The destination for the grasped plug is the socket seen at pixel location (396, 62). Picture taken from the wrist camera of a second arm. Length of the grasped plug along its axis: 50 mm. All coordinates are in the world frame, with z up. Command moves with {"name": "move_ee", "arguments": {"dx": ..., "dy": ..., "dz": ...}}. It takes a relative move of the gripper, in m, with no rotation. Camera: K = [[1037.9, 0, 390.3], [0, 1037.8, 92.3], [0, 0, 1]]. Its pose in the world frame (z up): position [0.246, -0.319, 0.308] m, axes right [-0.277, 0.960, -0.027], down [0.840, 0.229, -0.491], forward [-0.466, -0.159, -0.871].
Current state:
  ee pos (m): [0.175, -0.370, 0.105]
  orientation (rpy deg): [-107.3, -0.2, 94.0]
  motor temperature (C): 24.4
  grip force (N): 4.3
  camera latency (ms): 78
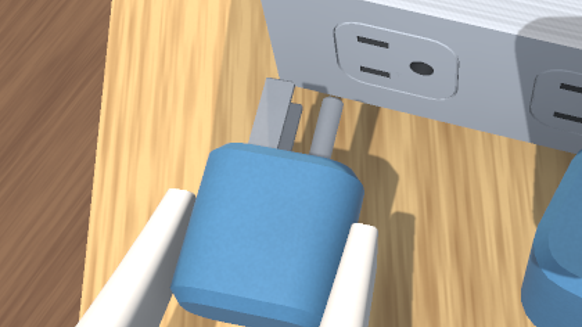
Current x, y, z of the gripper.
[0.175, -0.370, 0.105]
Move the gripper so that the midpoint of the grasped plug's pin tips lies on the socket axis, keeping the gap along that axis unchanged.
{"name": "move_ee", "arguments": {"dx": 0.000, "dy": 0.017, "dz": 0.002}}
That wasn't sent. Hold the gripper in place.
{"name": "move_ee", "arguments": {"dx": 0.000, "dy": 0.000, "dz": 0.000}}
